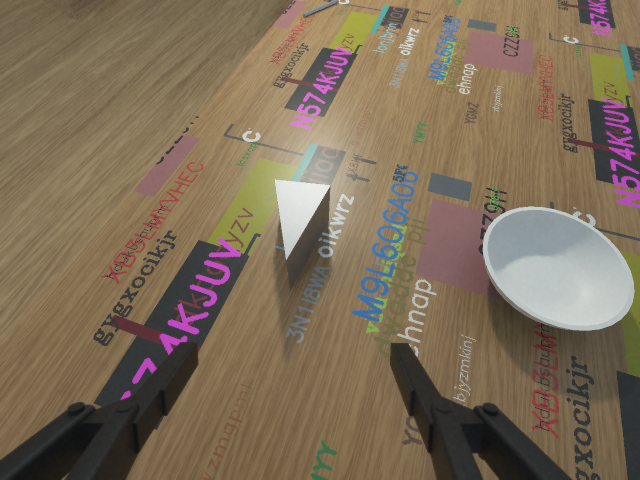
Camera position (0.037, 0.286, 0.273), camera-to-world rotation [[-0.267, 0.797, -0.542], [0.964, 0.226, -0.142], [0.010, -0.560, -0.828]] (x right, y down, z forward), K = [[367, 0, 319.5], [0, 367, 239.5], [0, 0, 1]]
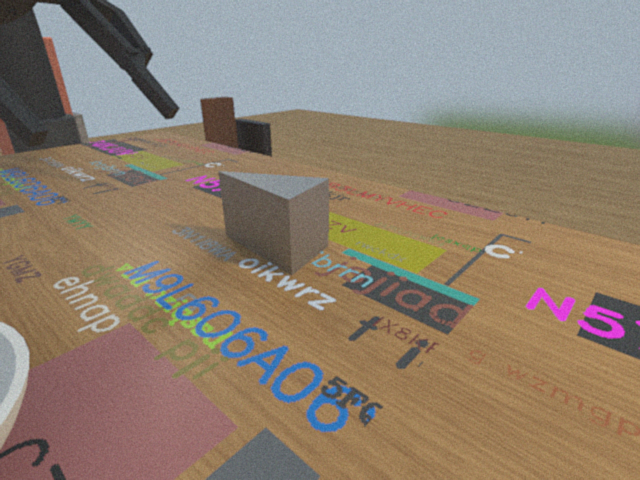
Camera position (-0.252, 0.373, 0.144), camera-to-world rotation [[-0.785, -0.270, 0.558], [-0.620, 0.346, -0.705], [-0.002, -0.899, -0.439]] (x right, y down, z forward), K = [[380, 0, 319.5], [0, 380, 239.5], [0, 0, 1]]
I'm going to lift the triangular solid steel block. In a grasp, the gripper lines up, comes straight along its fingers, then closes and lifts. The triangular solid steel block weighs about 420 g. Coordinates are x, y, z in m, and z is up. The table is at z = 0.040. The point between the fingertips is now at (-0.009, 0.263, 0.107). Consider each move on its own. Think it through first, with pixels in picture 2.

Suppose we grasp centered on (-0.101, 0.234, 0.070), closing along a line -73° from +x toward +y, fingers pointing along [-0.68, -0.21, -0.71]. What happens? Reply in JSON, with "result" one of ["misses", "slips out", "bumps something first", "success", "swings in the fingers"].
Open fingertips: (217, 231) and (294, 180)
Their height above the table: 0.030 m
Way in: clear.
The fingers overlap it by 0.023 m from their tips.
Width at the pads: 0.022 m
Once gripped, the pads press on it about 15° from head-on.
Weight: about 420 g
Center of mass: (278, 217)
The pads can hold that.
Answer: {"result": "success"}

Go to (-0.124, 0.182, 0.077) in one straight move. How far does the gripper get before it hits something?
Path of the gripper's tip: (117, 124) to (349, 175)
Height above the table: 0.067 m to 0.037 m
After 0.110 m, a finger hits the triangular solid steel block at (255, 186).
Answer: About 0.110 m

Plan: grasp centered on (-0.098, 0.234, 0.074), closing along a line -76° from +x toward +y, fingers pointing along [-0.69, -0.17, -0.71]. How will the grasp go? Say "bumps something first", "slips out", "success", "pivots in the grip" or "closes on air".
Open fingertips: (208, 220) and (294, 173)
Their height above the table: 0.034 m
Way in: clear.
The fingers overlap it by 0.017 m from their tips.
Width at the pads: 0.020 m
Once gripped, the pads press on it about 15° from head-on.
Weight: about 420 g
Center of mass: (278, 217)
The pads can hold that.
Answer: success

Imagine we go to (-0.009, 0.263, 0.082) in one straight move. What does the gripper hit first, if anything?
Path of the gripper's tip: (117, 124) to (126, 164)
Height above the table: 0.067 m to 0.042 m
Nothing is in the way.
Answer: Nothing

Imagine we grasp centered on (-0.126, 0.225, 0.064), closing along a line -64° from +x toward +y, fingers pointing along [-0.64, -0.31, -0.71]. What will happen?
Open fingertips: (282, 253) and (323, 192)
Their height above the table: 0.024 m
Way in: clear.
The fingers overlap it by 0.032 m from their tips.
Width at the pads: 0.037 m
Once gripped, the pads press on it head-on.
Weight: about 420 g
Center of mass: (278, 217)
The pads can hold that.
Answer: It's held firmly, and lifts cleanly.

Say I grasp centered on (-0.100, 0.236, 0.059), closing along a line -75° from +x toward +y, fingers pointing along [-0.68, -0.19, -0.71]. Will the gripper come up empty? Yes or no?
Open fingertips: (213, 252) and (293, 196)
Their height above the table: 0.019 m
Way in: clear.
The fingers overlap it by 0.038 m from their tips.
Width at the pads: 0.020 m
Once gripped, the pads press on it about 15° from head-on.
Weight: about 420 g
Center of mass: (278, 217)
The pads can hold that.
Answer: No
